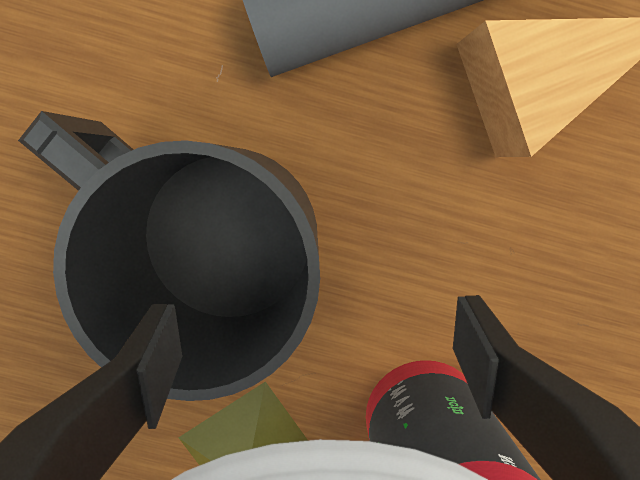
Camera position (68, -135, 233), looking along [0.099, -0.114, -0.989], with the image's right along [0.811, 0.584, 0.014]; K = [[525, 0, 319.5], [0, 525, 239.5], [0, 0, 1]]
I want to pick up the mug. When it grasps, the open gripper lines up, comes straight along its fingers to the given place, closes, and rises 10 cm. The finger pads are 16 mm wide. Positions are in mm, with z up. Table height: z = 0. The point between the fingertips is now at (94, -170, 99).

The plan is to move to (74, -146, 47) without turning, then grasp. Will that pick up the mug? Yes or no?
Yes
